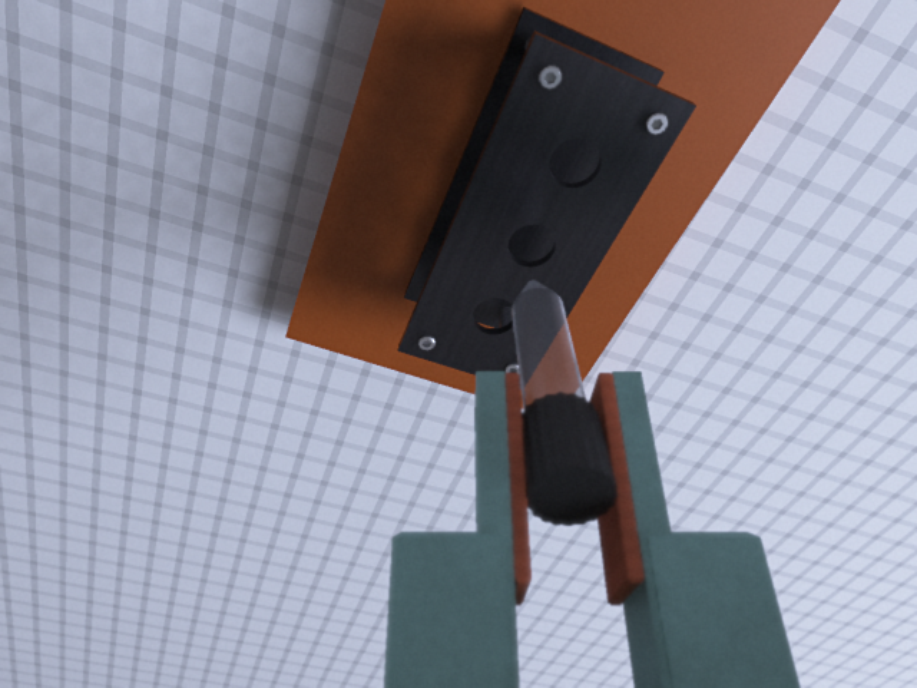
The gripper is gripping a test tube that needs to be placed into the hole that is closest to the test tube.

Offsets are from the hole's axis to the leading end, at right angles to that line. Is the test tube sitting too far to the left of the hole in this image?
Yes
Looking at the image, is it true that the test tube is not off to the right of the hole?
Yes
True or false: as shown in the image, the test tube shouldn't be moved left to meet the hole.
True
